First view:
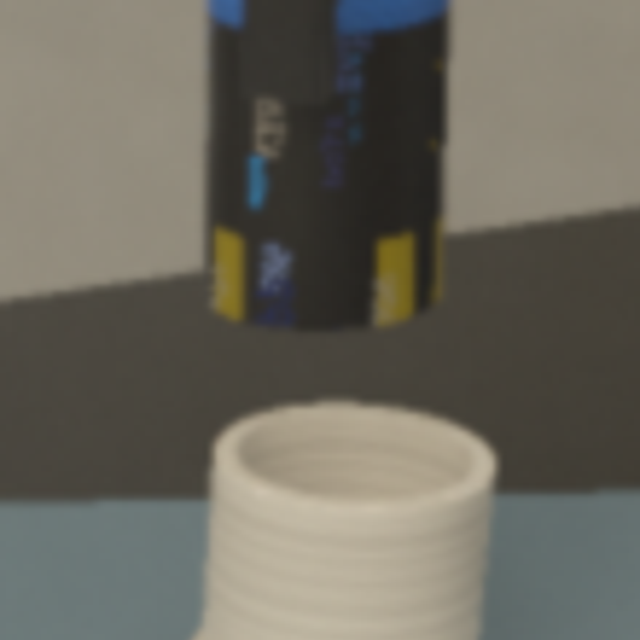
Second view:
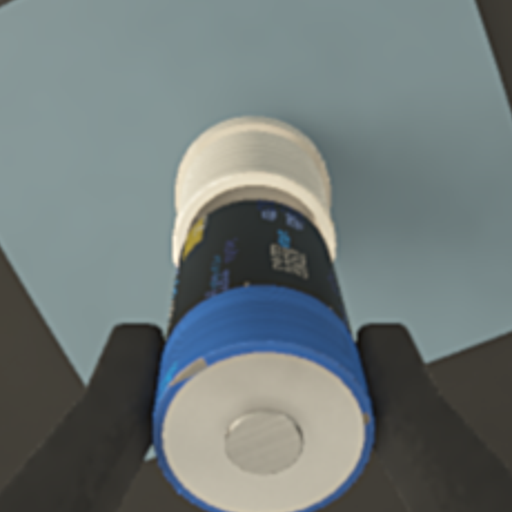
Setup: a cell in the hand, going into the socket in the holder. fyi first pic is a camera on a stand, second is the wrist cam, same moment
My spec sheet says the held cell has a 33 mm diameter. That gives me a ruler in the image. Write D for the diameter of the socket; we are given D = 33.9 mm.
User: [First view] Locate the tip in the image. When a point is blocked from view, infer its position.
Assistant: [322, 294]
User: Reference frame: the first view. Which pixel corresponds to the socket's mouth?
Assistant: [354, 454]
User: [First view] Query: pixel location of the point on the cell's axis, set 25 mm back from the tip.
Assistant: [325, 125]
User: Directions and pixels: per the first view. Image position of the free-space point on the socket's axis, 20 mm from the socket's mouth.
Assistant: [364, 325]
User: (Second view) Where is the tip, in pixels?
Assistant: [255, 271]
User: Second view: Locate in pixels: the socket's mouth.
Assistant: [254, 249]
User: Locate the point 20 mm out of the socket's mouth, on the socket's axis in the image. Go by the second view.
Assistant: [255, 288]
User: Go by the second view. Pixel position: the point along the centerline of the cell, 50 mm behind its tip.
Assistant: [261, 399]
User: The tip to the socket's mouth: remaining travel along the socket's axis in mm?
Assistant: 23.9 mm
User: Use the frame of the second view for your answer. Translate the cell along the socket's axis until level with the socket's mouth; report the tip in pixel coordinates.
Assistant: [253, 225]
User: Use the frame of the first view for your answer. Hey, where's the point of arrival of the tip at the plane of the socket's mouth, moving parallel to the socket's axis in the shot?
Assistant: [310, 449]
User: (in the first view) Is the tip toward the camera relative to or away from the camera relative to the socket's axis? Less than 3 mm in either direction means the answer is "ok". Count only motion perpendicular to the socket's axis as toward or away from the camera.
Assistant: ok
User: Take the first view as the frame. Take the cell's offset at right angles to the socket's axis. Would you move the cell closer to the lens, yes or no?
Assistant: Yes
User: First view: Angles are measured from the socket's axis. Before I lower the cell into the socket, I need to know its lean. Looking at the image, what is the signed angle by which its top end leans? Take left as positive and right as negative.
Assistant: 2.9°
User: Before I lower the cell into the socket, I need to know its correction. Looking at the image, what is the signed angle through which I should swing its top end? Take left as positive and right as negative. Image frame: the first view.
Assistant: -2.9°
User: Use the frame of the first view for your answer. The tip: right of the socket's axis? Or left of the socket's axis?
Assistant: Left
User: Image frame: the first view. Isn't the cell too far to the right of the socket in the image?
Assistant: No
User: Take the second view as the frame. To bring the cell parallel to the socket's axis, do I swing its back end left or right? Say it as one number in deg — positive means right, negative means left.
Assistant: -0.7
